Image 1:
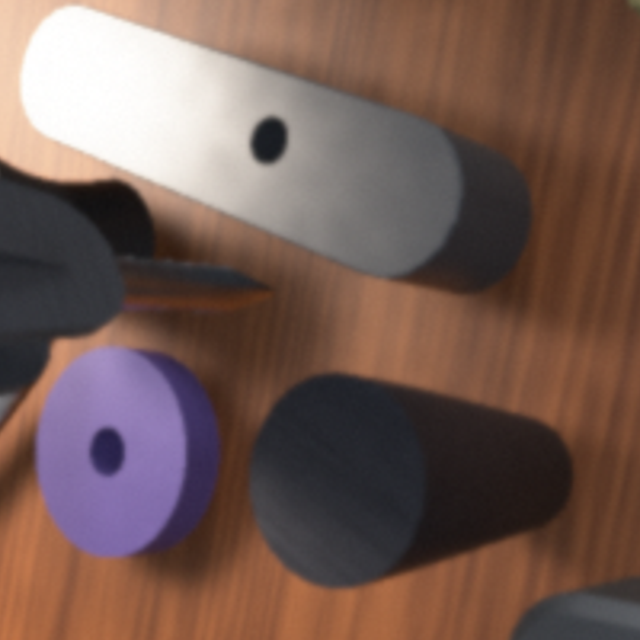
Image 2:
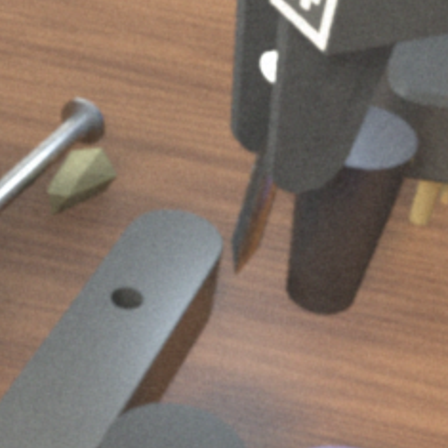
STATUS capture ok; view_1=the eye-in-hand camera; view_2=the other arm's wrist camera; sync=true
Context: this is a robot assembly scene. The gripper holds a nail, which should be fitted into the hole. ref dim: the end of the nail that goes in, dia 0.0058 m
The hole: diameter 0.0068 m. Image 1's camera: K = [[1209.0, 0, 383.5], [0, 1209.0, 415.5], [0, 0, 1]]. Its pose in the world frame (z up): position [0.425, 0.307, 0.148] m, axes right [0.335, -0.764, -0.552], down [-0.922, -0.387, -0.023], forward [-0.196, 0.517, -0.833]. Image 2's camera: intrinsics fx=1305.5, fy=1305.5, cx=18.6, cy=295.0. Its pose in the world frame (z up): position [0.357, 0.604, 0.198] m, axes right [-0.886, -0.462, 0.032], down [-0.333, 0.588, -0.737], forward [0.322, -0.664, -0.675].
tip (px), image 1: [273, 292]
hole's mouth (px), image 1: [269, 140]
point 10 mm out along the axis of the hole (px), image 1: [220, 124]
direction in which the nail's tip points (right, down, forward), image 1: [0.63, -0.04, 0.78]
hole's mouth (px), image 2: [127, 298]
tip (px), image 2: [236, 272]
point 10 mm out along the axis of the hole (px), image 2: [131, 260]
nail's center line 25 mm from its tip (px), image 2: [263, 182]
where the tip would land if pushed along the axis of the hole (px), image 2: [233, 290]
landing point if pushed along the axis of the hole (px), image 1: [295, 296]

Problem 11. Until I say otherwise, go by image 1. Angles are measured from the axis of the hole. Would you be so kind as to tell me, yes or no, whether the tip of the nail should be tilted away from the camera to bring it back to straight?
Yes

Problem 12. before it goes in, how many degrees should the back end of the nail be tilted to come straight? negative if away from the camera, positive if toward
+4.2°

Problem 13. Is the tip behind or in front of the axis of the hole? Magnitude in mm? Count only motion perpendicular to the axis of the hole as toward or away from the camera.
in front, 10.9 mm
